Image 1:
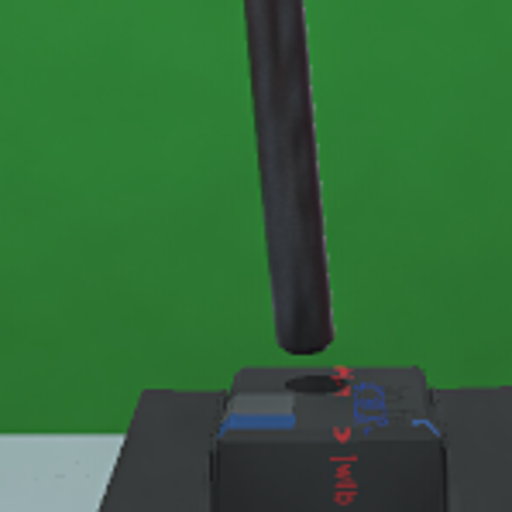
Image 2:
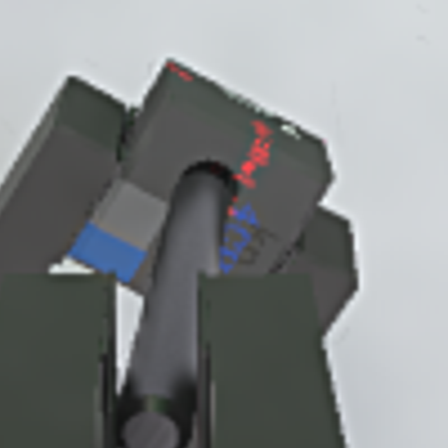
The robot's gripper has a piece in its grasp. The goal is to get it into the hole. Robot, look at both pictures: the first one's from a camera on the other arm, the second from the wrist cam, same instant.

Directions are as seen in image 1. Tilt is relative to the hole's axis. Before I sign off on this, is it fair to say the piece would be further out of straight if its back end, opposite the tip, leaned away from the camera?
No

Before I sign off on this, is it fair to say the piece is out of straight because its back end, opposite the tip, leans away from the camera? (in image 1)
No

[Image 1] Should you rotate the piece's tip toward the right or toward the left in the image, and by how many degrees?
Toward the left, 4°
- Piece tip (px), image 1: (306, 349)
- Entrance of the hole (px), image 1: (316, 384)
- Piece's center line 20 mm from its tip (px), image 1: (292, 208)
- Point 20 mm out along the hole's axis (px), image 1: (314, 243)
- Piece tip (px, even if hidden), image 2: (201, 196)
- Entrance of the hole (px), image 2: (208, 188)
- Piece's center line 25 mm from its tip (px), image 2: (186, 265)
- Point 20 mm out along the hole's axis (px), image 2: (211, 240)
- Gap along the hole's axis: 0.0051 m
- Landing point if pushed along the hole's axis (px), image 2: (200, 183)
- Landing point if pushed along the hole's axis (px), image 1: (307, 384)

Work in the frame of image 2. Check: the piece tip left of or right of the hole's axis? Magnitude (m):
0.0010 m left

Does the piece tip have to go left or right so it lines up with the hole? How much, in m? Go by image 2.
0.0010 m right

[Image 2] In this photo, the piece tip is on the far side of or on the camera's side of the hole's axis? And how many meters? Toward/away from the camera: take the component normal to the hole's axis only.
0.0008 m to the camera's side

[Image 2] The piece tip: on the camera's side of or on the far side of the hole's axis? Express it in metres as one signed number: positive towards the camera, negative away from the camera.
0.0008
